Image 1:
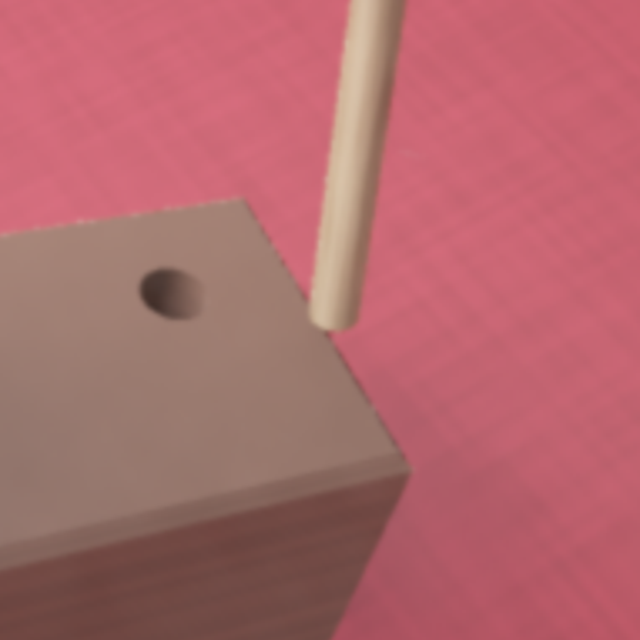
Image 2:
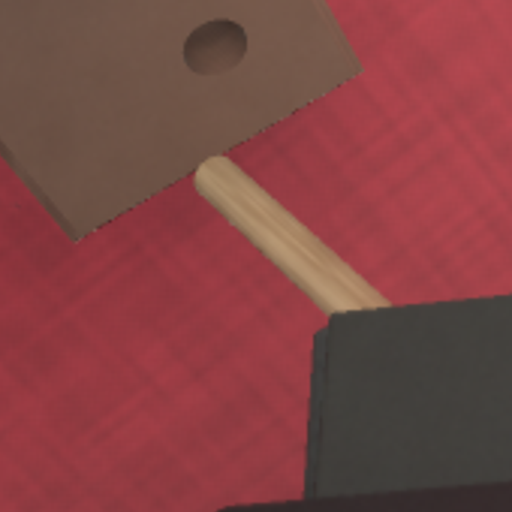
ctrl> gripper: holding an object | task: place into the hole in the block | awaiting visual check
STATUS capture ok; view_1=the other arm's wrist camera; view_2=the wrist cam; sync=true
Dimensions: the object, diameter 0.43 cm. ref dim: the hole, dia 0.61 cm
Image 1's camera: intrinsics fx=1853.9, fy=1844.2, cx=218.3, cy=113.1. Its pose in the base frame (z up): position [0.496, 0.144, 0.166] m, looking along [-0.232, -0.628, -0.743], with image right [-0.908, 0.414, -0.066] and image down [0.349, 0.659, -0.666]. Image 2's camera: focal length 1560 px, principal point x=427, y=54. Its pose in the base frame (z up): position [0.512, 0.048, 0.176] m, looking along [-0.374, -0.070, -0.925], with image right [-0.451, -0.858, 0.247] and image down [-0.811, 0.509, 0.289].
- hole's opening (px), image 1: x=173, y=293
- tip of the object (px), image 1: x=333, y=321
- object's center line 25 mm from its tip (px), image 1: x=370, y=62
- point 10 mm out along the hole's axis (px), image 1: x=200, y=210
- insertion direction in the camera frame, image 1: [-0.23, 0.74, 0.63]
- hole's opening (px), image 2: x=215, y=47
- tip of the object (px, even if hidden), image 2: x=211, y=173
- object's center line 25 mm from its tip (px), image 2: x=349, y=300
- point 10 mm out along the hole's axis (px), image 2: x=247, y=109
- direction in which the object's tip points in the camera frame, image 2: [-0.56, -0.37, 0.74]
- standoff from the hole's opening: 0.8 mm
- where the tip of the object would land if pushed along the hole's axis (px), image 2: x=209, y=168
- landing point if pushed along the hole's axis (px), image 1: x=330, y=328
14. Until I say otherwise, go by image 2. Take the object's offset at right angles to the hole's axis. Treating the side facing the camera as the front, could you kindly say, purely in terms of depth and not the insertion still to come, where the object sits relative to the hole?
Behind it
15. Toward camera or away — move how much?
12.7 mm toward the camera.
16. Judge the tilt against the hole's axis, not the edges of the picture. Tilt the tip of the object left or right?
Right
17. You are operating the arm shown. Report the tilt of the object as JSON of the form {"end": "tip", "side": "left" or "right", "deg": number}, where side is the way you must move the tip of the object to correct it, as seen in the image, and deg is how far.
{"end": "tip", "side": "right", "deg": 13.8}
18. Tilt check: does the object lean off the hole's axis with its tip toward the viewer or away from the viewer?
away
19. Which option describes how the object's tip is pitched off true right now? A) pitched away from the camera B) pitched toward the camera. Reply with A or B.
A
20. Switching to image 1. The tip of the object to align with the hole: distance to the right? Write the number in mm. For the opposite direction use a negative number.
-13.6
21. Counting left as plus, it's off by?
-13.6 mm
